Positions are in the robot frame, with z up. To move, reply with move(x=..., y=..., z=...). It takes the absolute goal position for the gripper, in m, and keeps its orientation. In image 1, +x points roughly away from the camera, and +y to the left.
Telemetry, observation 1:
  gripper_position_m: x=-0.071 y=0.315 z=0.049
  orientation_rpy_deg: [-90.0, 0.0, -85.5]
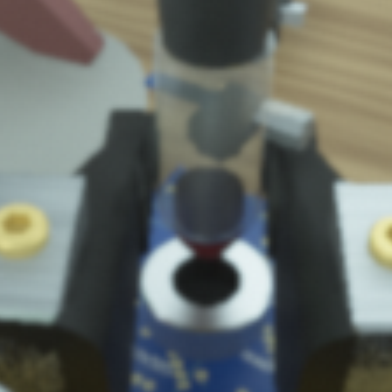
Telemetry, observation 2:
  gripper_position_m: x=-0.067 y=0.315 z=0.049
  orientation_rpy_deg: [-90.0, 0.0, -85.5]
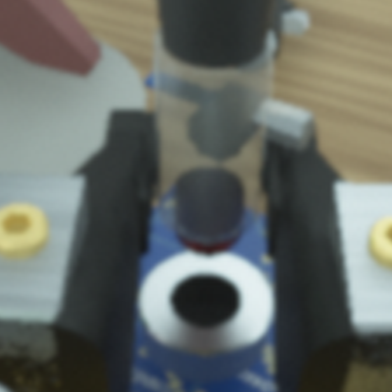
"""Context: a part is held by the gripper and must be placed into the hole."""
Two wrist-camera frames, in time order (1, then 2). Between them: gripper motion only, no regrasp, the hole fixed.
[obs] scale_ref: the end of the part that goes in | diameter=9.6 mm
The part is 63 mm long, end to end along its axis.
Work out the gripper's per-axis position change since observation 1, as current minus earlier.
x=0.004 y=0.000 z=0.000
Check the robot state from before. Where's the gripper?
x=-0.067 y=0.315 z=0.049
